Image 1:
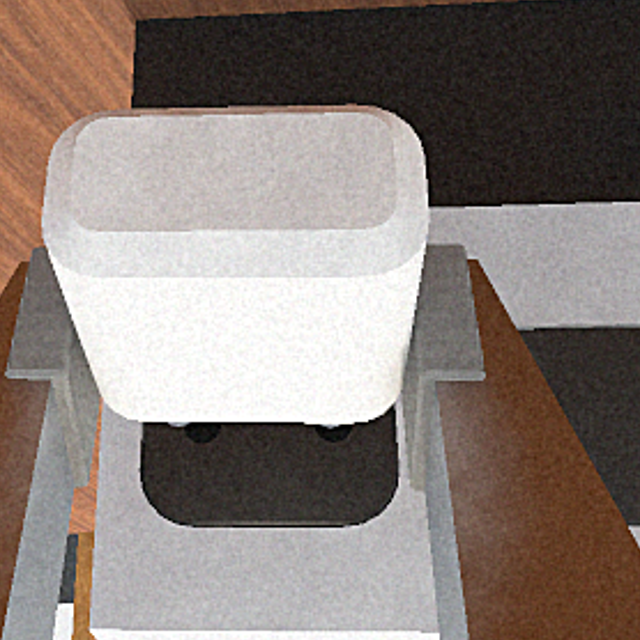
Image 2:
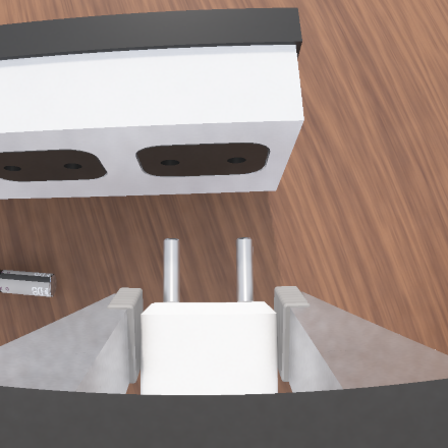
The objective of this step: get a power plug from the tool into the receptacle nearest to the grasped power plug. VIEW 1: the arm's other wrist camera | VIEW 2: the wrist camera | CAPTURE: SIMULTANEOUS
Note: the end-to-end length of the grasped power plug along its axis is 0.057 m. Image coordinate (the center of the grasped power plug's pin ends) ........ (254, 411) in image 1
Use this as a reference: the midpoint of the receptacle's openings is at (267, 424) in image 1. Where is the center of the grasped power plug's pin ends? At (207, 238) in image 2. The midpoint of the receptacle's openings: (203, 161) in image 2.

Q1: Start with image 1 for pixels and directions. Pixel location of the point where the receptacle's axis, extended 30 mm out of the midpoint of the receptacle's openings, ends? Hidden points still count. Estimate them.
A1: (256, 343)
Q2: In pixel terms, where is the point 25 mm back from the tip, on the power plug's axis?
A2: (246, 327)
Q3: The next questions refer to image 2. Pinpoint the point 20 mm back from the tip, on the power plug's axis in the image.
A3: (208, 315)
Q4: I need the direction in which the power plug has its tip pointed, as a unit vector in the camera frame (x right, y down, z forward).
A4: [0.00, -0.96, 0.28]
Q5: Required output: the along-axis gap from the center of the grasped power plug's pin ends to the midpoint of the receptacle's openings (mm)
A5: 23
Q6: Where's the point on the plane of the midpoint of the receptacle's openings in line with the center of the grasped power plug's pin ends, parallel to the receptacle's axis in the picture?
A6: (205, 153)
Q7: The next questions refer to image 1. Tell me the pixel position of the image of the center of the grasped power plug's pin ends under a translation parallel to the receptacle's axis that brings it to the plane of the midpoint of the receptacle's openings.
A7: (263, 469)
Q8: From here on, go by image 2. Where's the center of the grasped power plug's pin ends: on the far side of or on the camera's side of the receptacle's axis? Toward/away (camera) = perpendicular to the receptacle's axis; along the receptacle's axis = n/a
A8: Camera's side
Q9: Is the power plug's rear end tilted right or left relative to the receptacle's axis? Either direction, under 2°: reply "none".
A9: none
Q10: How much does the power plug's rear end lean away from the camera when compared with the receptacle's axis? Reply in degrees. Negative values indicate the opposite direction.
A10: 1
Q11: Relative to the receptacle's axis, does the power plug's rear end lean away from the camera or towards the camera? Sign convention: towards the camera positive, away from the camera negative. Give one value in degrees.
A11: -1
